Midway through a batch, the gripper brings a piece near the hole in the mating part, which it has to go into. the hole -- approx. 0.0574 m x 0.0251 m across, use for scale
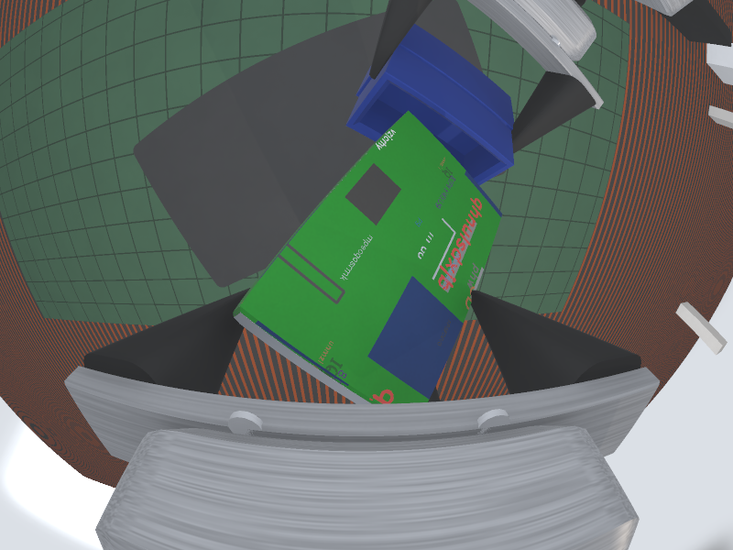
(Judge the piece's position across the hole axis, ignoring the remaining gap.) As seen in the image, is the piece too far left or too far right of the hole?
Too far right
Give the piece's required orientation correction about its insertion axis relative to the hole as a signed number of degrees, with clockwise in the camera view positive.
-3°
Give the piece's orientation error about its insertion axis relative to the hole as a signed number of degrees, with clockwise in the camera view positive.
3°
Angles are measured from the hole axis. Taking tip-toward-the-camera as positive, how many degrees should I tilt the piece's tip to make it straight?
9 degrees
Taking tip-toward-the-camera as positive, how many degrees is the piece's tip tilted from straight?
-9 degrees
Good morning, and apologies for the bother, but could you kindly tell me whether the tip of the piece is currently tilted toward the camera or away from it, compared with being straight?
Away
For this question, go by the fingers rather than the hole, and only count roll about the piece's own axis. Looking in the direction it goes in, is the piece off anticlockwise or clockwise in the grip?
clockwise
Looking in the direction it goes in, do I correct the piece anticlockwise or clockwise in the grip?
anticlockwise
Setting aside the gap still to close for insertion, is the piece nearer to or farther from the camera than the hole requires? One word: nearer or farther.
farther
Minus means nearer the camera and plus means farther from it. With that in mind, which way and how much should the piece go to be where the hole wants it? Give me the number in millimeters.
-7 mm
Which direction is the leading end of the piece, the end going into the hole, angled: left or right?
right
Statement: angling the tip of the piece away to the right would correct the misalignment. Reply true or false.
false
